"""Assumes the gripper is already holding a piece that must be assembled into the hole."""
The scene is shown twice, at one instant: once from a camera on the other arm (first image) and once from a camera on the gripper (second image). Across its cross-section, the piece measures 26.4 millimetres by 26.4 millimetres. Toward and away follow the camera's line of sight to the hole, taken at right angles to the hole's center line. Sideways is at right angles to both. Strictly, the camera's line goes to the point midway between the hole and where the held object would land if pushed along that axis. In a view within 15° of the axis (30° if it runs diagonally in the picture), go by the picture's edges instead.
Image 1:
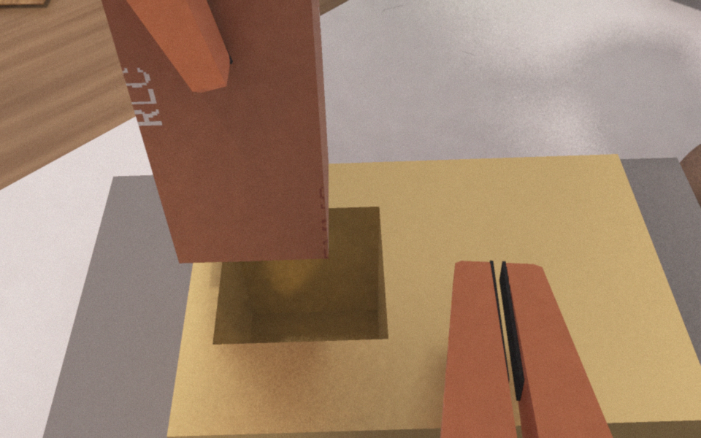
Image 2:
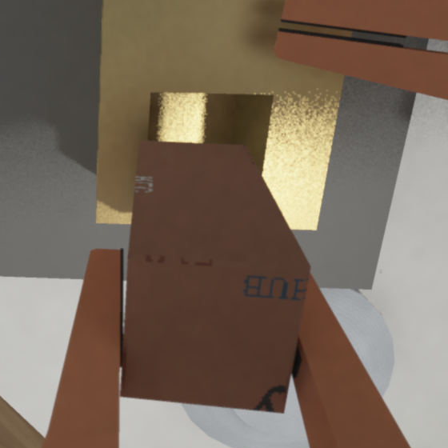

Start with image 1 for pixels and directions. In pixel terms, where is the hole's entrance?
(302, 270)
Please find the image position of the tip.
(259, 211)
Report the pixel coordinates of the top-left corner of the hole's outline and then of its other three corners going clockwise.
(228, 211), (379, 206), (388, 339), (212, 344)
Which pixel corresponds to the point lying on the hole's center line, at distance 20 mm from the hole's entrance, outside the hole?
(293, 203)
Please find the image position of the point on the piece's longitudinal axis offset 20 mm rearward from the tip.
(246, 127)
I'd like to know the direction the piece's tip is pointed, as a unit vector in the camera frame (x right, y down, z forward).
[0.03, 0.71, 0.70]
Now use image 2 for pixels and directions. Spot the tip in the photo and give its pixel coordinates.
(187, 191)
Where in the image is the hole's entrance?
(205, 152)
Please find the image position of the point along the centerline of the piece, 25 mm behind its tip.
(192, 227)
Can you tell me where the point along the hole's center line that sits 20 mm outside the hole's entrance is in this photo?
(219, 175)
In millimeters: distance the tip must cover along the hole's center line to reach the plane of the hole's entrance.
11.2 mm
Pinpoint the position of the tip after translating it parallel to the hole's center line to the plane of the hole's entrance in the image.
(181, 177)
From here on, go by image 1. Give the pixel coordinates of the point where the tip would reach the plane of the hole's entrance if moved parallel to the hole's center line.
(266, 247)
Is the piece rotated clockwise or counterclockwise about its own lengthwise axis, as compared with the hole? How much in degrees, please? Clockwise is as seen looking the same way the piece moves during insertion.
0 deg
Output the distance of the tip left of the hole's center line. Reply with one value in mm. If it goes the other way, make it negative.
+6.4
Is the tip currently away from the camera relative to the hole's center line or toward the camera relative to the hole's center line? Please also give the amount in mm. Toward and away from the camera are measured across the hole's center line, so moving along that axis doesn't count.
away, 7.0 mm
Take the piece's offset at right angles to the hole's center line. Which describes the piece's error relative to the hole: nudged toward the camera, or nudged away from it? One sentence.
It's nudged away from the camera.
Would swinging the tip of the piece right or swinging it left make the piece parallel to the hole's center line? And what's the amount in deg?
right, 1 deg
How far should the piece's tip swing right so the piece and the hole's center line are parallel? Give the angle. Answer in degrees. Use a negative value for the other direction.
+1
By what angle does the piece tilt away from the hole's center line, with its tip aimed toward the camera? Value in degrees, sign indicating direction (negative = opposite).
+5
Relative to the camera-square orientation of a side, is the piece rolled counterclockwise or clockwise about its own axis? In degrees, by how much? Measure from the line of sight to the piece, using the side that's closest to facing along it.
clockwise, 10 deg
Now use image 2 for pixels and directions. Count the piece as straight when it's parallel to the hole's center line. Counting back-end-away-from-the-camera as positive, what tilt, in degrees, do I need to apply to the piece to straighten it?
3 degrees
